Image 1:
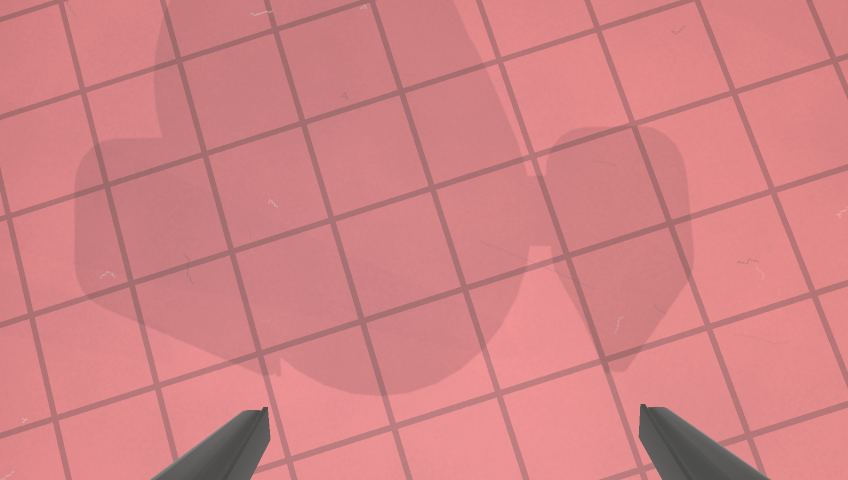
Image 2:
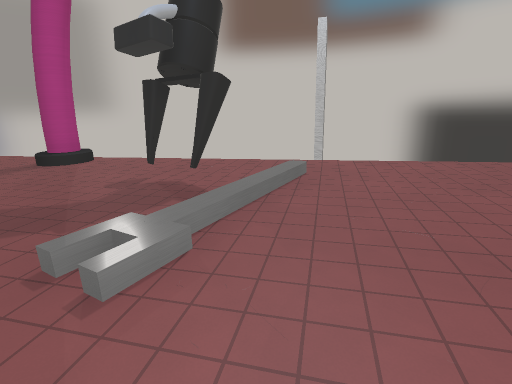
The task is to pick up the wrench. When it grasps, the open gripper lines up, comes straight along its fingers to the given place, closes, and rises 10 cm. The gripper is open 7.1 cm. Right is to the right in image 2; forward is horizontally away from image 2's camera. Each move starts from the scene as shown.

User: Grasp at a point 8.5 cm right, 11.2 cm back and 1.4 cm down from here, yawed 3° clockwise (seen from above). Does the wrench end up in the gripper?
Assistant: Yes

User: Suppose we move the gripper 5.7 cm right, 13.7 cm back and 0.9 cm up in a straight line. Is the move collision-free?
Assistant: Yes
